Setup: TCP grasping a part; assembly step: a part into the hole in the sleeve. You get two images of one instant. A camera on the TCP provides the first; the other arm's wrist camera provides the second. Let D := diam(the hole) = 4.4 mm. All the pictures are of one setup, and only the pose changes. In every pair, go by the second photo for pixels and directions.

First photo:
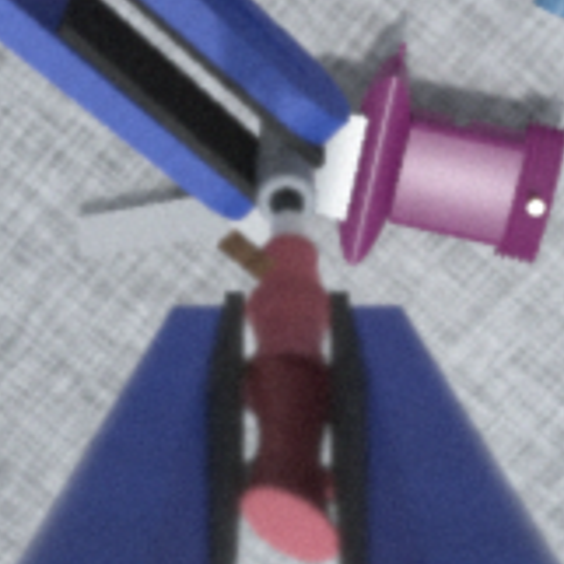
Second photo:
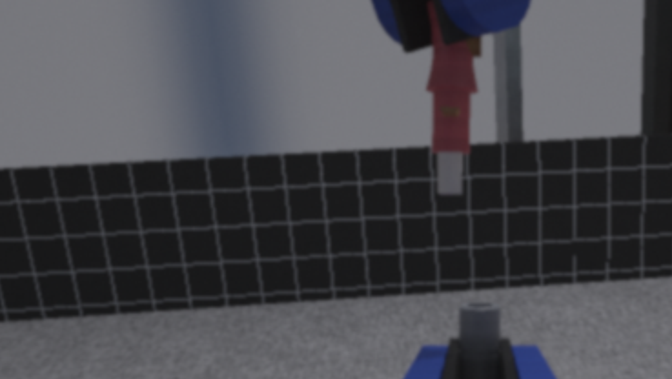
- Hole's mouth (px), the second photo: (479, 304)
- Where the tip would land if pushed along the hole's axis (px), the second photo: (450, 308)

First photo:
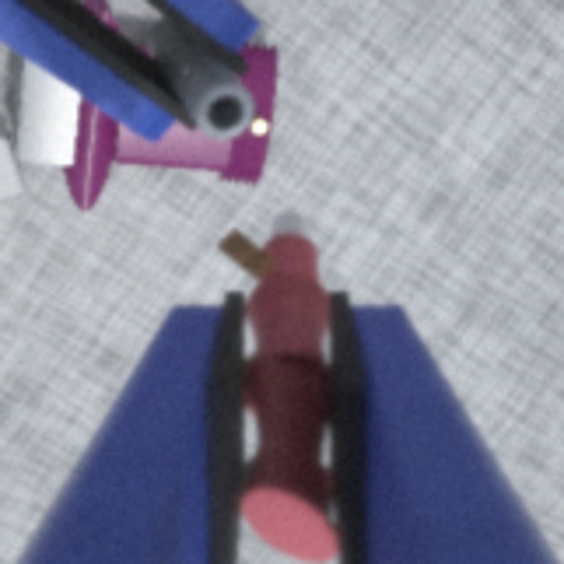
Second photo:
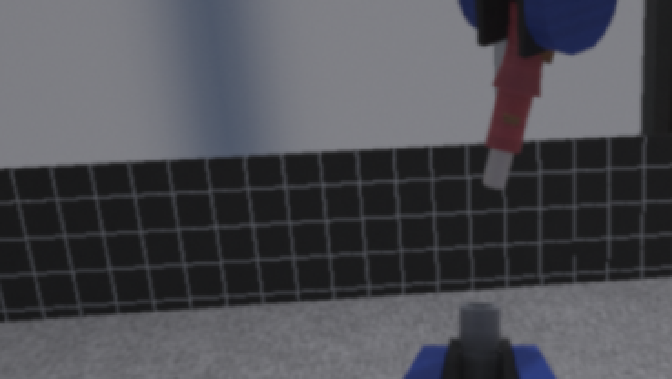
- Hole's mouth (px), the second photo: (479, 304)
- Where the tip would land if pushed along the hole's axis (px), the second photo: (493, 301)
